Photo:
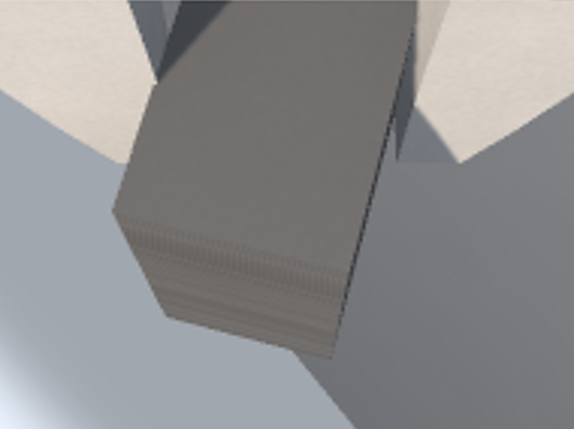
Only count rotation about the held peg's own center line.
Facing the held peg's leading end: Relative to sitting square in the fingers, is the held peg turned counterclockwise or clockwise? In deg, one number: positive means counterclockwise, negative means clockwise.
15
